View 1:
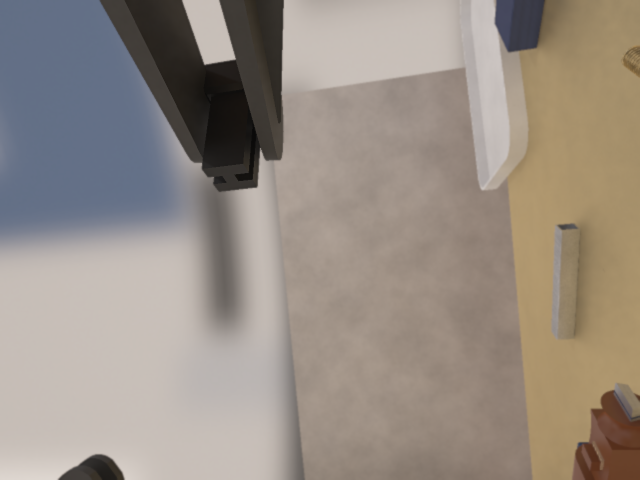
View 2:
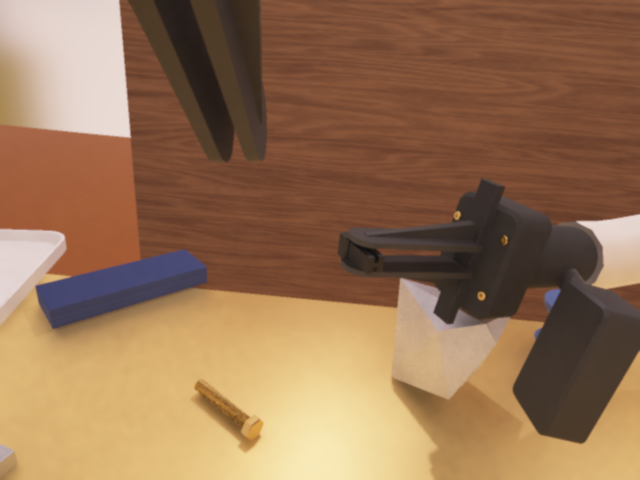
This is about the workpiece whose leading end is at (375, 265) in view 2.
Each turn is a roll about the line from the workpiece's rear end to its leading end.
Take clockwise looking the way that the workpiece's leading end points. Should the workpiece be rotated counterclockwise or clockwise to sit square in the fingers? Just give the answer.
counterclockwise
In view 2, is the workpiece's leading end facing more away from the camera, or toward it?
toward
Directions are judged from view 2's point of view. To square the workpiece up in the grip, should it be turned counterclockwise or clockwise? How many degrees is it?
clockwise, 9°
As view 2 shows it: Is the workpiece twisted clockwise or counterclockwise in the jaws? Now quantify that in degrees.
counterclockwise, 9°
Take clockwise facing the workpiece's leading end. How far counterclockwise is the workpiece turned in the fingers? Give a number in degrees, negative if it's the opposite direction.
9
